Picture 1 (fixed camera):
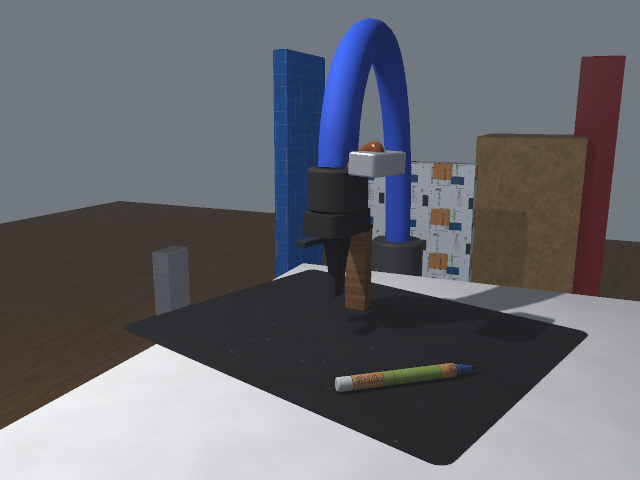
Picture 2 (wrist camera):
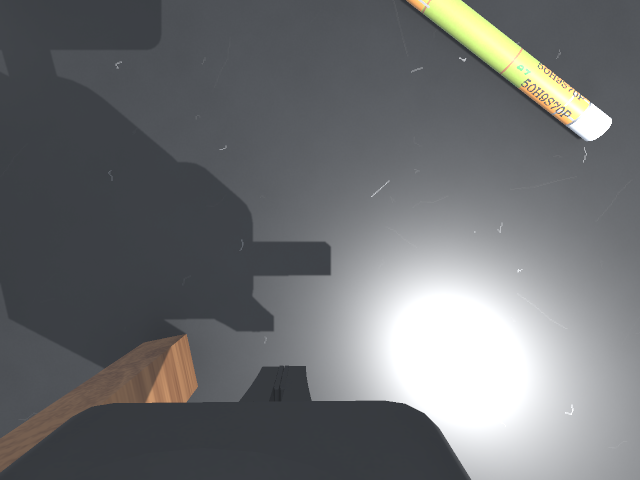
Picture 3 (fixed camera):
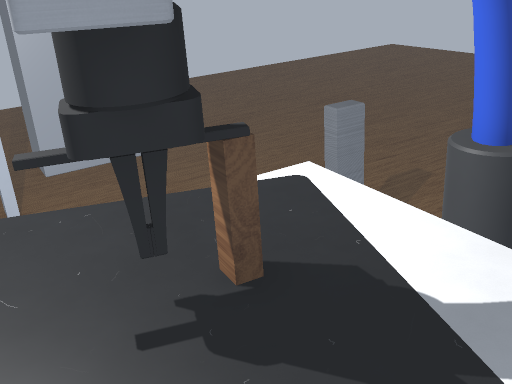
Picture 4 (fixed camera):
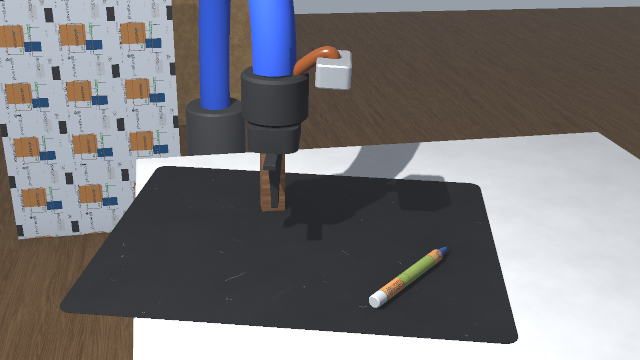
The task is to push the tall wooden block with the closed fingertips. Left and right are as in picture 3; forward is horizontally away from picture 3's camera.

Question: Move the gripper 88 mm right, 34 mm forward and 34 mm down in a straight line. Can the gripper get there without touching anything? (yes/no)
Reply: no
